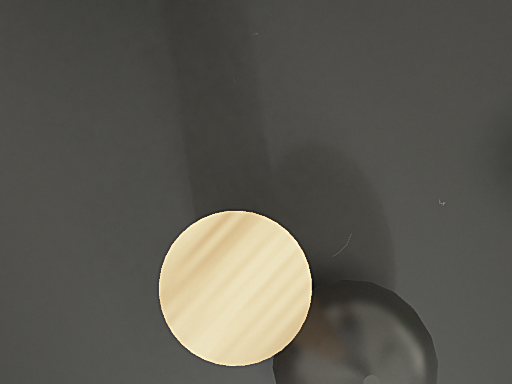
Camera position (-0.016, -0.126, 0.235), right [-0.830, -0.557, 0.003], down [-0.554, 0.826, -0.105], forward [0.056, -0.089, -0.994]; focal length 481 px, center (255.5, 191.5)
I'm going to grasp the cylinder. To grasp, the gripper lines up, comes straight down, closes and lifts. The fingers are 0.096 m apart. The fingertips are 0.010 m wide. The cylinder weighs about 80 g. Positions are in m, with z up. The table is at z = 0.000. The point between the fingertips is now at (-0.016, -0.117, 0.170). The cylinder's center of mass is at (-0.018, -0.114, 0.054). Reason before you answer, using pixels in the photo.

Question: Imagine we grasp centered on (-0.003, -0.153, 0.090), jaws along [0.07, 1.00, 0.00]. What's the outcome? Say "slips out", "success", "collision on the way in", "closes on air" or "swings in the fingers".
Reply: Open fingertips: (169, 270) and (360, 27)
Their height above the table: 0.090 m
Way in: a finger hits the cylinder at (160, 279).
Answer: collision on the way in
